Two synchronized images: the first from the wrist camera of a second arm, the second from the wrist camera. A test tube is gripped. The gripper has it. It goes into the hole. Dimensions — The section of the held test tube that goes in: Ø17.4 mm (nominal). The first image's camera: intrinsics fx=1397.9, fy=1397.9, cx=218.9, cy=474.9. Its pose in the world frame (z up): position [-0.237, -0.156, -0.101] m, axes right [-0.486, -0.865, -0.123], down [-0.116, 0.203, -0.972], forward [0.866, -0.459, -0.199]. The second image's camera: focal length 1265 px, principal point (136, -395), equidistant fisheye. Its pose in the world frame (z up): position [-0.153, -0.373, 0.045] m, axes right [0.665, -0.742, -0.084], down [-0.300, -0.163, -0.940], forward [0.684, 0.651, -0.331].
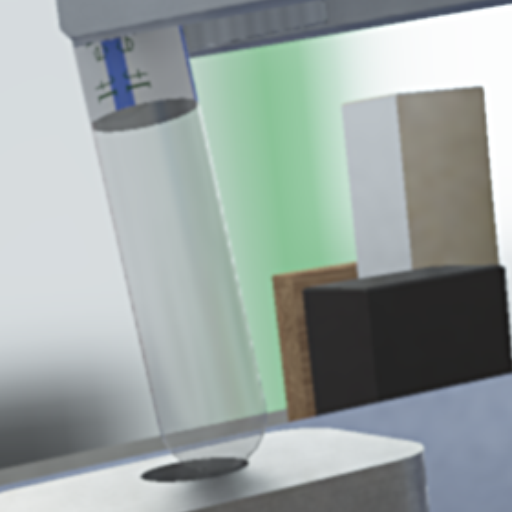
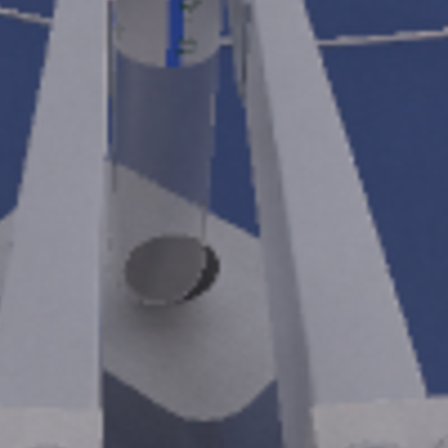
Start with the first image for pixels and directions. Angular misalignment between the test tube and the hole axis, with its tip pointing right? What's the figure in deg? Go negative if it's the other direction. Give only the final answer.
+5
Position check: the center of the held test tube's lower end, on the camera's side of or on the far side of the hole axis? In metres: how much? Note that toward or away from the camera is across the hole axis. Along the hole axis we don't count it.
0.005 m to the camera's side
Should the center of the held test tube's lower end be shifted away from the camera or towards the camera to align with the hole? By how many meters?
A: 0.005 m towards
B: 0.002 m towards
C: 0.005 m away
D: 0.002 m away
C
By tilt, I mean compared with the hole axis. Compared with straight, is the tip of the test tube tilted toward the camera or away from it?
The tip is tilted 9° toward the camera.
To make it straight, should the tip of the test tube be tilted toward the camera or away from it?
The tip should be tilted 9° away from the camera.
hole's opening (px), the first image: (194, 469)
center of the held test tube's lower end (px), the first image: (224, 469)
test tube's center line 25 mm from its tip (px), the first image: (189, 315)
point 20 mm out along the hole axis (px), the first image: (178, 347)
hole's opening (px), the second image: (171, 268)
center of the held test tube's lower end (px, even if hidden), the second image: (154, 292)
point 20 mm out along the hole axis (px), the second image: (164, 198)
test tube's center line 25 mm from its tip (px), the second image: (159, 190)
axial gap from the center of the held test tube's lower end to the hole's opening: 0.000 m
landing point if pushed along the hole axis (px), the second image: (154, 293)
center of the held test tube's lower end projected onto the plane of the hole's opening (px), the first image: (224, 472)
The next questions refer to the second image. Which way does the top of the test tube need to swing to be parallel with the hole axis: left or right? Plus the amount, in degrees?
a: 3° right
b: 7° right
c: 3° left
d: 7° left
d
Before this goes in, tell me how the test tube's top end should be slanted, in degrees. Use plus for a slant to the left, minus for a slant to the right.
+7°
